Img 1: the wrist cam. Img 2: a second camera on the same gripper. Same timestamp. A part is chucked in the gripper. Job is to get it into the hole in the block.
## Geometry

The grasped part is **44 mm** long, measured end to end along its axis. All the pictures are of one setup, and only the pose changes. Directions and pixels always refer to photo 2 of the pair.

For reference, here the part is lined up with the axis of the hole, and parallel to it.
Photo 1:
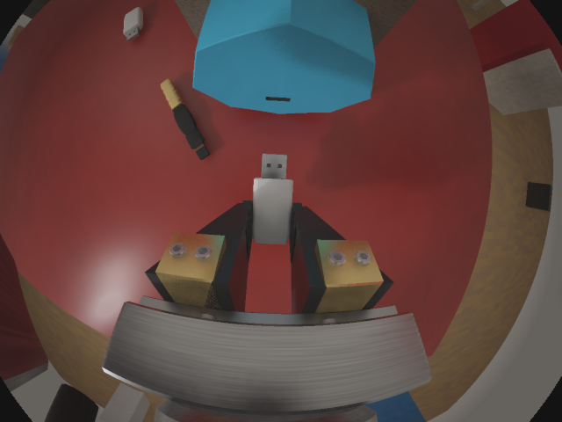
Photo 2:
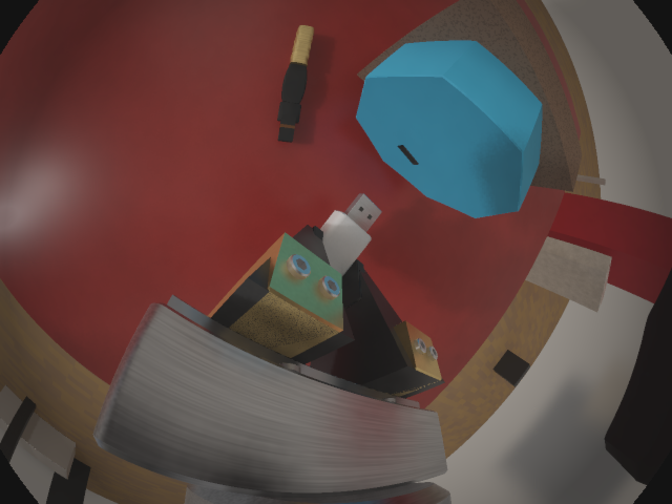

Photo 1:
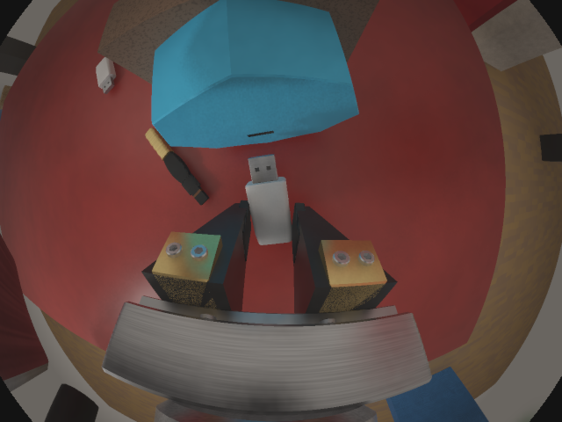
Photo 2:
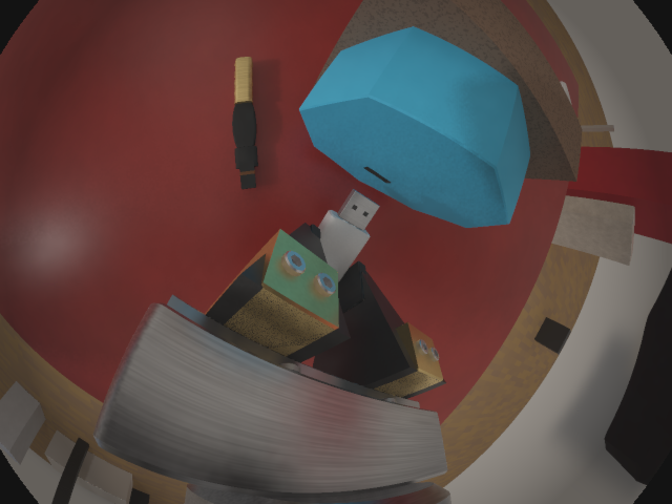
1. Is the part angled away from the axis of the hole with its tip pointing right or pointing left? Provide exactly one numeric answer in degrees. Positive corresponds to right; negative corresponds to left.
5
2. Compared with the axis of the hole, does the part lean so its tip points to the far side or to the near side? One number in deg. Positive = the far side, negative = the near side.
-13
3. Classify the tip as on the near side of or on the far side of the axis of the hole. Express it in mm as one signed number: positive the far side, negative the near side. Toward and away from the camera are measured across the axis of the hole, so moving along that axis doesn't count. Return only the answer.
-3
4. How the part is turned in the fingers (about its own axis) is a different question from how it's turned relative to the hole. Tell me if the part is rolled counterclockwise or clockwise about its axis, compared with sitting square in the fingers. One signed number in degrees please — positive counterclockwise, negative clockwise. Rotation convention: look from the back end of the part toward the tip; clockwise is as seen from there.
2
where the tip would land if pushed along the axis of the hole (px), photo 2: (379, 173)

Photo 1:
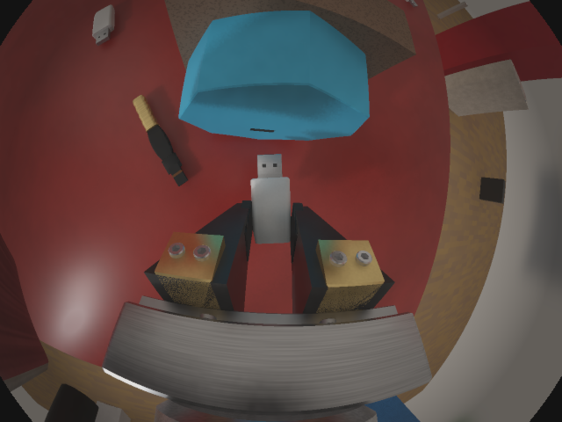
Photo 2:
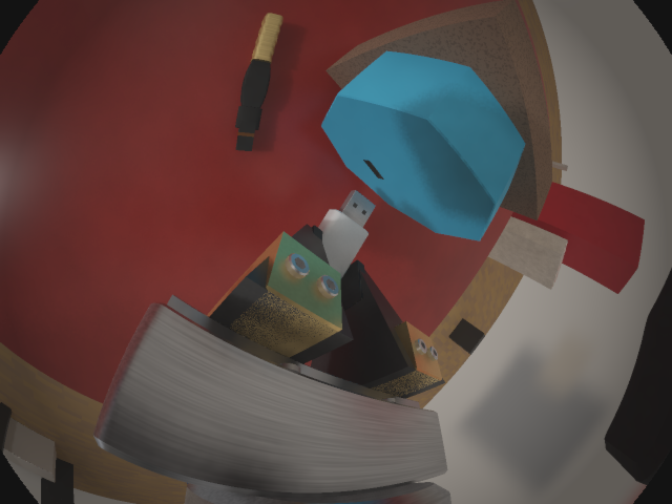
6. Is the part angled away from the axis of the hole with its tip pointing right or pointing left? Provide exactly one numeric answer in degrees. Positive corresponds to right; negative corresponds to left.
-6
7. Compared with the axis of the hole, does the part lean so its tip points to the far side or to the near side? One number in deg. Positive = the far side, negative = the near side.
3
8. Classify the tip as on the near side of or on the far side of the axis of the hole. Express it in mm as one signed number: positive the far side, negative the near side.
1
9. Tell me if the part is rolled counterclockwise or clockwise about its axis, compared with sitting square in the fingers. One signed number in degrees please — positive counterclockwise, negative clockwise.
0
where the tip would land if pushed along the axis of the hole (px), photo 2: (381, 176)
